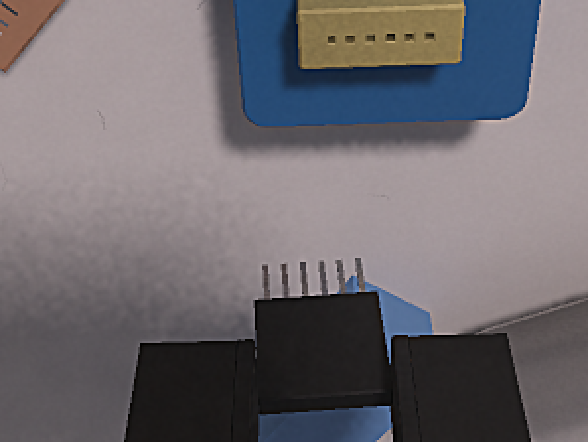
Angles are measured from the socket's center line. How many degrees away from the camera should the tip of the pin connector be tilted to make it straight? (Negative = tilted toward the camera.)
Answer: 6°

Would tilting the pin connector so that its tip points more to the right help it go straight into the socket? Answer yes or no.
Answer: yes

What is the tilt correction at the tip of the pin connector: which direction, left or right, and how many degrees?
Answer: Right, 3°

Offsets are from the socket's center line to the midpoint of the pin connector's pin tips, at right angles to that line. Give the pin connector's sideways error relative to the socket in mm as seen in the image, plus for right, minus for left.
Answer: -11 mm

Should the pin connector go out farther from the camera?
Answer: No

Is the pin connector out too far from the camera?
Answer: Yes
